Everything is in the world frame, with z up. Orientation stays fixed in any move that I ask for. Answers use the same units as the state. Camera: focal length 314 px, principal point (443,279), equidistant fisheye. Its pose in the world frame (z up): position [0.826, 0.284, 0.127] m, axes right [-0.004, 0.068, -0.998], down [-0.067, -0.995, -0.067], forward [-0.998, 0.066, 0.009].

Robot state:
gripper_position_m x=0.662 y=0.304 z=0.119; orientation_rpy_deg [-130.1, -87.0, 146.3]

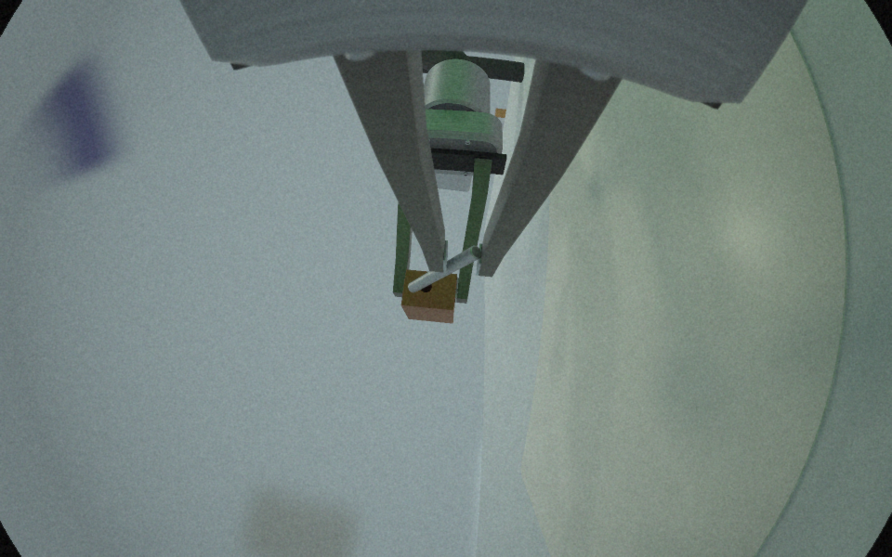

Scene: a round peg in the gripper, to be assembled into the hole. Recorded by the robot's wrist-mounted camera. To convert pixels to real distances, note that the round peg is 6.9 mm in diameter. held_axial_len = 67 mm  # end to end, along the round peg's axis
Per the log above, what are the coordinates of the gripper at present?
x=0.662 y=0.304 z=0.119
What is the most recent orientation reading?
[-130.1, -87.0, 146.3]
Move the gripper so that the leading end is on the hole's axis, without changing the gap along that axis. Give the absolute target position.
x=0.661 y=0.309 z=0.111
